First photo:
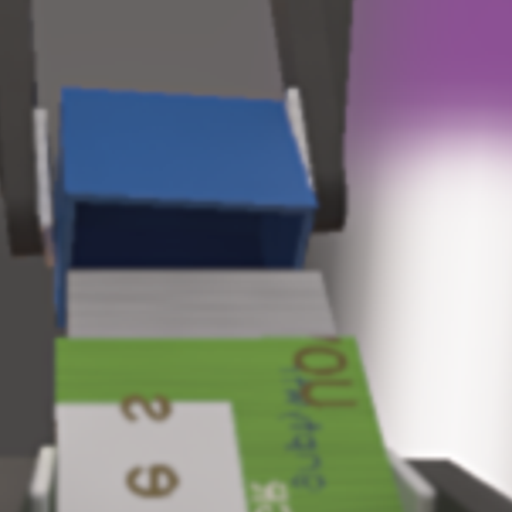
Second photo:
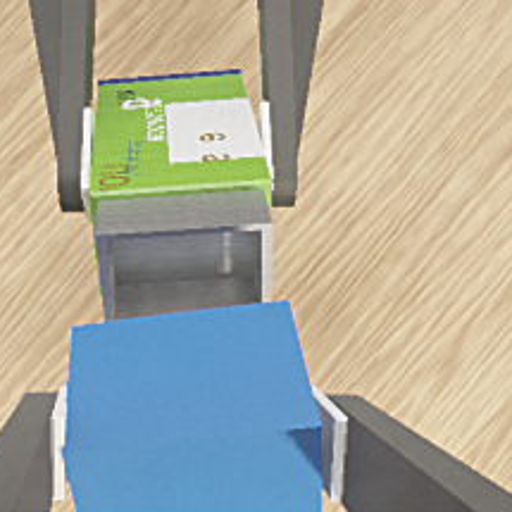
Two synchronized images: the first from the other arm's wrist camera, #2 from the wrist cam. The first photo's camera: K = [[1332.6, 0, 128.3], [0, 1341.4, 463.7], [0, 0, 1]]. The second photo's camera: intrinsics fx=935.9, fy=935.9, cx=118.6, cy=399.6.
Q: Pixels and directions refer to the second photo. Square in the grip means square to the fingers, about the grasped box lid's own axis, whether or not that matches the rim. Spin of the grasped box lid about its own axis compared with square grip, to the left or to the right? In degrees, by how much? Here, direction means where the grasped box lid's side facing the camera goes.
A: Left, 8.6°
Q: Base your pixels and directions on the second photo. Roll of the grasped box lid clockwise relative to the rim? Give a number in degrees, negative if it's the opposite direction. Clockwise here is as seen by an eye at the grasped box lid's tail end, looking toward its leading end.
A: -3.6
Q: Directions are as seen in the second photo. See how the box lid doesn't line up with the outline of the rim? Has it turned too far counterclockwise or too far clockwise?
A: counterclockwise
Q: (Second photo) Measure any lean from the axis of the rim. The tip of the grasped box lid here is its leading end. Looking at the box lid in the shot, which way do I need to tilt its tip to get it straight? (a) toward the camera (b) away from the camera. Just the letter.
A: b
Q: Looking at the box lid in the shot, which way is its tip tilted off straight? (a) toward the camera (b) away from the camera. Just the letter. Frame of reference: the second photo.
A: a
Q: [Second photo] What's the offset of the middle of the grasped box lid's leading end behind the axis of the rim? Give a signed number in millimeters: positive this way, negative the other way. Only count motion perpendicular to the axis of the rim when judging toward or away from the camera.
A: 5.2
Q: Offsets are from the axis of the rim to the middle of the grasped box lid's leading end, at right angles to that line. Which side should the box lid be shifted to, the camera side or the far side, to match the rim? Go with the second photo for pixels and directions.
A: The camera side, 5.2 mm.
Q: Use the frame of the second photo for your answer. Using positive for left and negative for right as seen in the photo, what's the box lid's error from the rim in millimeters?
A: +1.3 mm
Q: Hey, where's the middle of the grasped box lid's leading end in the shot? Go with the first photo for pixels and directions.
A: (182, 269)
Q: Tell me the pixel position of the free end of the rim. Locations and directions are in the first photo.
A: (189, 333)
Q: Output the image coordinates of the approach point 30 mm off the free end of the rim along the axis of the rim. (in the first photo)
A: (172, 201)
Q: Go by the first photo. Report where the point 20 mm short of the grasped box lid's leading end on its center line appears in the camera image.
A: (171, 195)
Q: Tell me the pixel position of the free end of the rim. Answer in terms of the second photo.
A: (185, 277)
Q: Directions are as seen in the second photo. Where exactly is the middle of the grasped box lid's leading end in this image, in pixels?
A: (186, 368)
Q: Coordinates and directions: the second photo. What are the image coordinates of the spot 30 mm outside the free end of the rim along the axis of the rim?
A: (194, 373)
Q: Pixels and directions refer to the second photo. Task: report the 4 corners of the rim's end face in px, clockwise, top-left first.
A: (95, 235), (273, 223), (271, 316), (105, 327)
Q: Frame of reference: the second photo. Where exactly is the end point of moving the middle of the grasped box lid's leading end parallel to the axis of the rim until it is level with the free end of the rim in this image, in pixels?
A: (181, 303)
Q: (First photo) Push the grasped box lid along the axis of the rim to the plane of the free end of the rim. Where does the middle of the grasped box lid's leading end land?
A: (195, 365)
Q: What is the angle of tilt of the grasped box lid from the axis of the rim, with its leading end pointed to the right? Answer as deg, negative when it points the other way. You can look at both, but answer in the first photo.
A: 0.7
